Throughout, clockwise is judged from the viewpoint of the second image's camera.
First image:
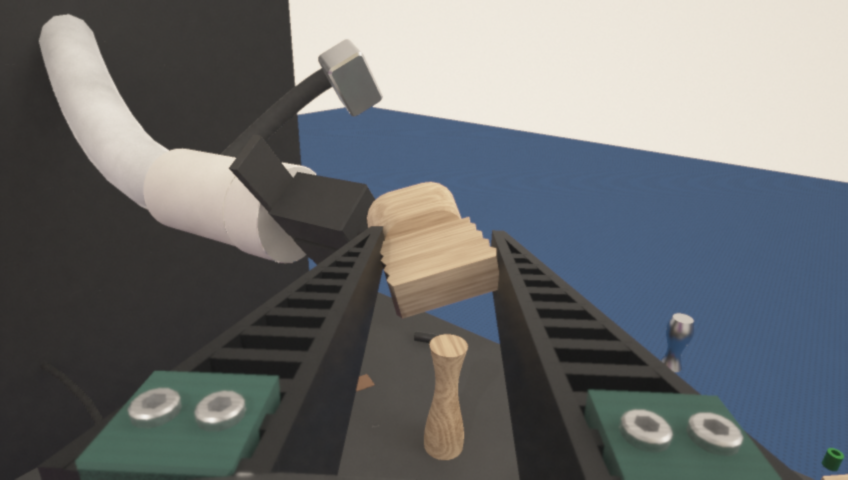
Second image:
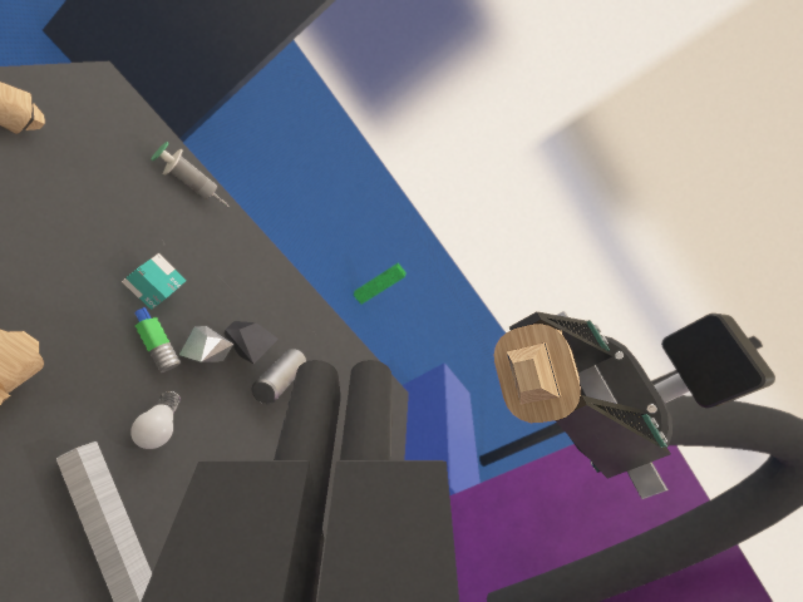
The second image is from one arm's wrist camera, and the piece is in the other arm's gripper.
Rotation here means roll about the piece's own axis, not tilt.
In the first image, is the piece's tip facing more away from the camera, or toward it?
Away
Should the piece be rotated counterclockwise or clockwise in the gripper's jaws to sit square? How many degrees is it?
Counterclockwise, 14 degrees
